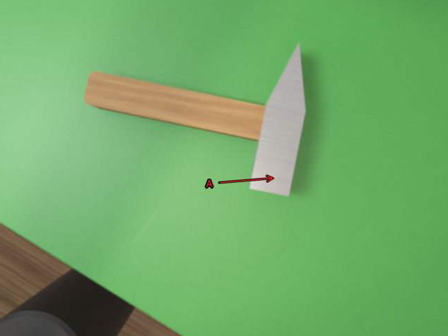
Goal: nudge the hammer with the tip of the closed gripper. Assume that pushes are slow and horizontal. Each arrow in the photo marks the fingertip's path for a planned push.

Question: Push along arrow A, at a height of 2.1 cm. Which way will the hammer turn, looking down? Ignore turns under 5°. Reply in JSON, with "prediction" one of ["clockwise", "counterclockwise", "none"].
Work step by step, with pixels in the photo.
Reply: The push goes from (219, 182) to (272, 178).
In the photo, it goes mostly right.
The center of mass is at (271, 130).
The push's line passes below the center of mass.
Pushing right, below the center of mass, turns it counterclockwise.
Answer: {"prediction": "counterclockwise"}
